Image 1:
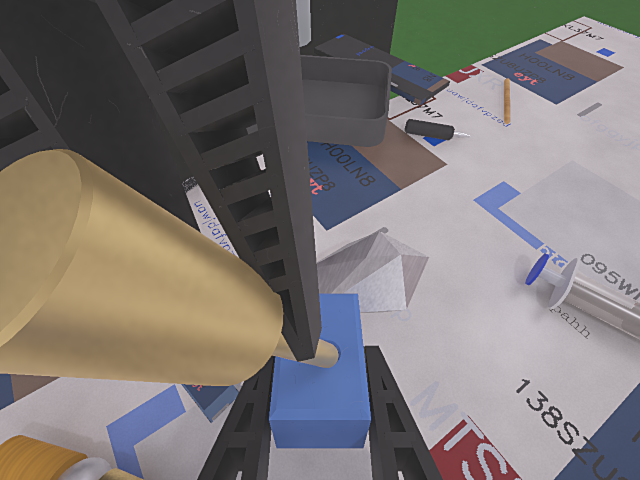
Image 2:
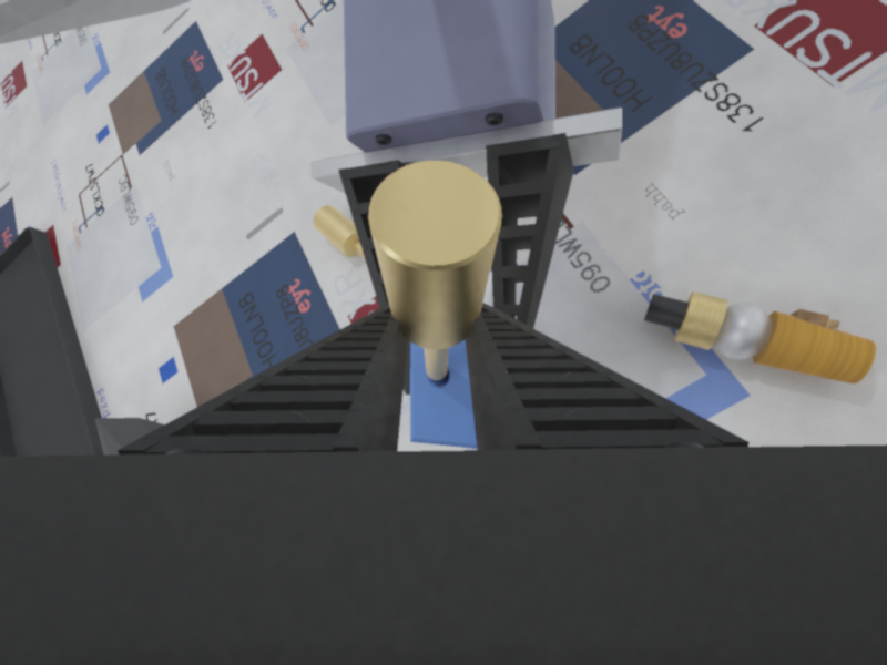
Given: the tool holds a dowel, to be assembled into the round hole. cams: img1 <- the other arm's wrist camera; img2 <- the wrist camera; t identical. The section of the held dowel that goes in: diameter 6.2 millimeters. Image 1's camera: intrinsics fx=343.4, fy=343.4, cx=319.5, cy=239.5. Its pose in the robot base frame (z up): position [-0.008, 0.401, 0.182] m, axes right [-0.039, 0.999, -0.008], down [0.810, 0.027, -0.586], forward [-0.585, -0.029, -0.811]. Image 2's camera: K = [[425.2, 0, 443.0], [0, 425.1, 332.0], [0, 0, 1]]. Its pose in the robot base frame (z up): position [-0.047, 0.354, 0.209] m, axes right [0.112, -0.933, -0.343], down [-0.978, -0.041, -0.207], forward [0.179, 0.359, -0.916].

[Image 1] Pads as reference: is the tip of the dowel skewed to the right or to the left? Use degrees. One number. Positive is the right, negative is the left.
0
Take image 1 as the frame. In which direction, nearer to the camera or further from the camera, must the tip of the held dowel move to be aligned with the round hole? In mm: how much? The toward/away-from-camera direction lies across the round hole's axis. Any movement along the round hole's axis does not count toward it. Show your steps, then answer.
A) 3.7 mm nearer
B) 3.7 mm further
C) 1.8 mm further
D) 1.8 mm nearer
Image 1: tip at [327, 355], round hole at [326, 352]
Image 2: tip at [436, 370], round hole at [439, 375]
Let g be the gap along the axis, d the offset away from image 1's camera, and s the offset to the right in image 1
s ≈ 0.2 mm
In image 1 it looks -0.7 mm out along the axis: 0.49 g + 0.87 d = -0.7
In image 2 it looks -1.8 mm across the axis (down is positive): 0.96 d - 0.29 s = -1.8
Solving: g = 1.8 mm, d = -1.8 mm
Answer: C
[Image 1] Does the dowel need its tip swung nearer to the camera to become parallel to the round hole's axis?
yes
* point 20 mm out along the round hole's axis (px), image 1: [327, 307]
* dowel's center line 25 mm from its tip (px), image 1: [286, 341]
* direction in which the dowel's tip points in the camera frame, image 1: [0.35, 0.40, 0.85]
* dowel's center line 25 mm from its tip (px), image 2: [436, 341]
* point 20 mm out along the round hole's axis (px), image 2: [410, 382]
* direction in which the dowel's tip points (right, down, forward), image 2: [-0.01, 0.36, 0.93]
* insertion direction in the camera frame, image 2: [0.36, 0.01, 0.93]
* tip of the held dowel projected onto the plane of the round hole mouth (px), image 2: [438, 369]
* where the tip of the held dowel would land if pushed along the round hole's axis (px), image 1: [326, 358]
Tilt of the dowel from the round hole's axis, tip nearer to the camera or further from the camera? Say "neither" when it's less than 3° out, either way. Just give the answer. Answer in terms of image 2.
further
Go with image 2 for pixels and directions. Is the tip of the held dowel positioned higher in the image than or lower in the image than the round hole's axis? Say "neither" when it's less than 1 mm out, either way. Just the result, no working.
higher
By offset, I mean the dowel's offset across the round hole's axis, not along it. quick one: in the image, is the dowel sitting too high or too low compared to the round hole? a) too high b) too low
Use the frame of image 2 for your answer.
a
